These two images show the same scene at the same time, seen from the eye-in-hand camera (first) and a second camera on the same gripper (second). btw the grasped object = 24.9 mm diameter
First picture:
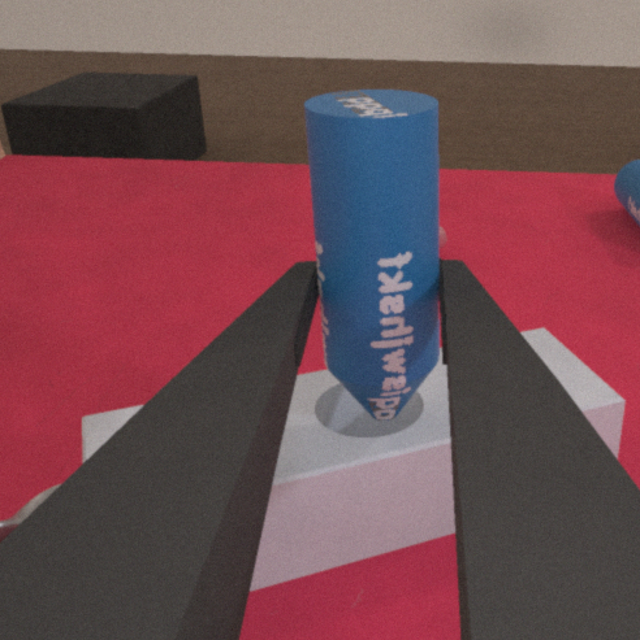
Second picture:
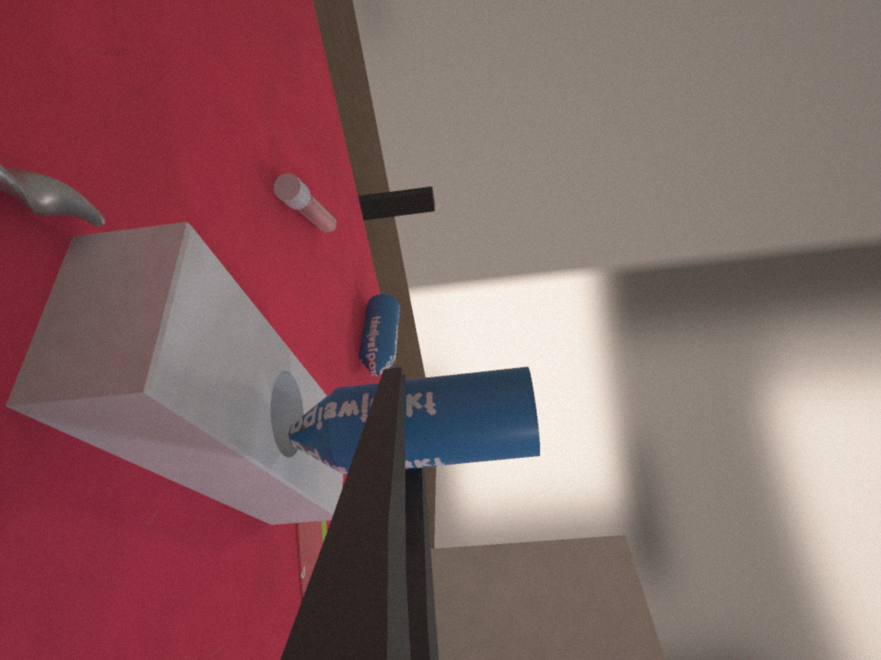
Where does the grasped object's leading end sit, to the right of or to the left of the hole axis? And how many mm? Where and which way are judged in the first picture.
Right, 3 mm
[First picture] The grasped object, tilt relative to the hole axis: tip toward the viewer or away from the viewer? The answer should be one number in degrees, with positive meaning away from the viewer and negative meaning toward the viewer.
0
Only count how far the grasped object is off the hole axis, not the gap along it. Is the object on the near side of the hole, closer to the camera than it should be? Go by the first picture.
Yes
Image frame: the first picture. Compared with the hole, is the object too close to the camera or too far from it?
Too close
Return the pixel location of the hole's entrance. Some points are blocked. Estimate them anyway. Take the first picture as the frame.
[369, 405]
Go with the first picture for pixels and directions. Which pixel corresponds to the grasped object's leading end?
[384, 413]
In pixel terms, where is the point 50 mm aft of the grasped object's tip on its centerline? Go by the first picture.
[375, 202]
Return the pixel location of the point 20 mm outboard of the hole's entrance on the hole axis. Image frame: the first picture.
[366, 329]
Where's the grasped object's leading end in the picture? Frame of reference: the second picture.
[292, 435]
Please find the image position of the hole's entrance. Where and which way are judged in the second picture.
[288, 413]
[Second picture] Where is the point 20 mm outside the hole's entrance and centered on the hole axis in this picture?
[354, 407]
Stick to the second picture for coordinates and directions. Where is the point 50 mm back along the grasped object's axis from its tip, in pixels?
[463, 417]
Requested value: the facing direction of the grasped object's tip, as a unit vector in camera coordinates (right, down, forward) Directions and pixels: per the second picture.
[-0.99, 0.12, 0.09]
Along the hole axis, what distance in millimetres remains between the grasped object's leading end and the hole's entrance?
1 mm
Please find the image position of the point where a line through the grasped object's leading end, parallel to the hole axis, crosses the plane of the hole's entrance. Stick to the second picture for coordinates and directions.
[288, 435]
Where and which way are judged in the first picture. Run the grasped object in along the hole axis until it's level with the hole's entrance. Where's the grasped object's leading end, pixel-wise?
[384, 418]
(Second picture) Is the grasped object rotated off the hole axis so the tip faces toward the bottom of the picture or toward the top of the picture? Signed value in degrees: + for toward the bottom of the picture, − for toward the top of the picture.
1
